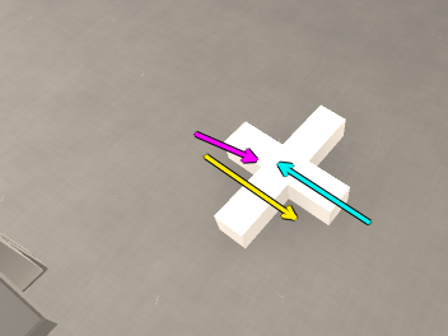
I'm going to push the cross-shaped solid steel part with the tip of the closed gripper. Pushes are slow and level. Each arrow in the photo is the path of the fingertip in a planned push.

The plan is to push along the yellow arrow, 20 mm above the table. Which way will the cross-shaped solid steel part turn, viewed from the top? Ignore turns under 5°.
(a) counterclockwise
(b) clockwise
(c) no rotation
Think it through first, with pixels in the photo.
The push goes from (206, 156) to (294, 217).
In the photo, it goes mostly right.
The center of mass is at (285, 171). Projected to the push's height, it's at (285, 166).
The push's line passes below the center of mass.
Pushing right, below the center of mass, turns it counterclockwise.
Answer: a
